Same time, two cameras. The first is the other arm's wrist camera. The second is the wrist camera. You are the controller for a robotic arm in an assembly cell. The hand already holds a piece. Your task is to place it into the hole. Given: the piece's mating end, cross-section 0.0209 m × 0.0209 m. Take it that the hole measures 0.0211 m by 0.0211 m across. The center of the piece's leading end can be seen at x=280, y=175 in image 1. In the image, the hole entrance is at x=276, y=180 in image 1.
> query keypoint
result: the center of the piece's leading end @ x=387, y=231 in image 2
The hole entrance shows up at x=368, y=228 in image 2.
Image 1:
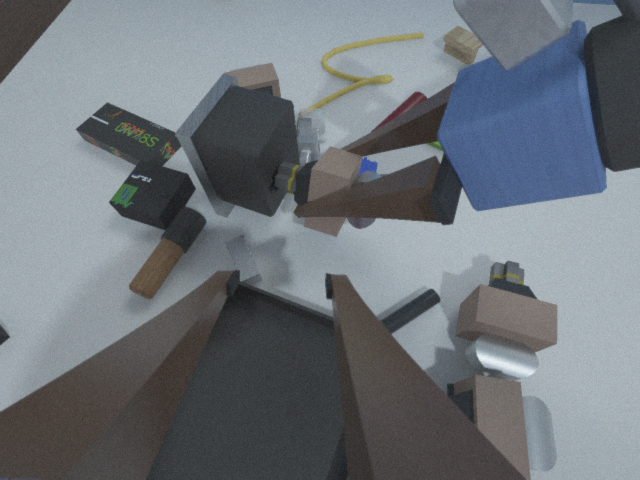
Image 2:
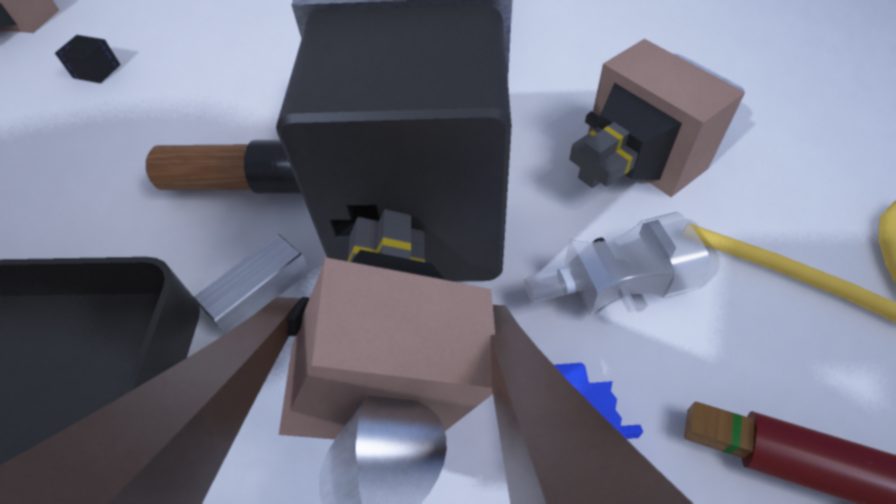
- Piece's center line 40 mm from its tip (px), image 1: x=329, y=190
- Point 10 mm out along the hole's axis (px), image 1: x=288, y=184
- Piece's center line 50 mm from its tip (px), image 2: x=380, y=390
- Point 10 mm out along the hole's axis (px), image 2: x=364, y=255
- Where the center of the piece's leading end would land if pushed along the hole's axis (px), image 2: x=387, y=230
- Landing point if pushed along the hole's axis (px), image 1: x=279, y=175
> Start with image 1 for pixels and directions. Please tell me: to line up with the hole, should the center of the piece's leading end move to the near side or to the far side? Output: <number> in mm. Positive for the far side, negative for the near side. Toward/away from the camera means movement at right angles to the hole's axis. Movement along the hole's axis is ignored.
-4.1
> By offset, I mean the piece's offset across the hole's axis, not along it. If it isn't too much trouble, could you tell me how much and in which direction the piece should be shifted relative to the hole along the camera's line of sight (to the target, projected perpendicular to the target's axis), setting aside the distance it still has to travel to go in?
4.1 mm toward the camera
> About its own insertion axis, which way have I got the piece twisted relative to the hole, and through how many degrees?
Clockwise, through 24.7 degrees.
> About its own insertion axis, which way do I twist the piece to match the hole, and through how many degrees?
Counterclockwise, through 24.7 degrees.
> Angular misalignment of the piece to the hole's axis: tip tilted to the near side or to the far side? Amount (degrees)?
Near side, 2.0°
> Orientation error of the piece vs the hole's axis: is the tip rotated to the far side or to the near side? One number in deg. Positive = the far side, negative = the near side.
-2.0
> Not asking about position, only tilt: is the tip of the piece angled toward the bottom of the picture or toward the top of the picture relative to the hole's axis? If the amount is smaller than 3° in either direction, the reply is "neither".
neither
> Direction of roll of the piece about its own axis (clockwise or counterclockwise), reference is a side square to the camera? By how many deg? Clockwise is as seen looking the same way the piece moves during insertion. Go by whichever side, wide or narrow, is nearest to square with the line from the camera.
Counterclockwise, 30.5°
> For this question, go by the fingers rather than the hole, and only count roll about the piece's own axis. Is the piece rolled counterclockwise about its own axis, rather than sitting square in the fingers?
No
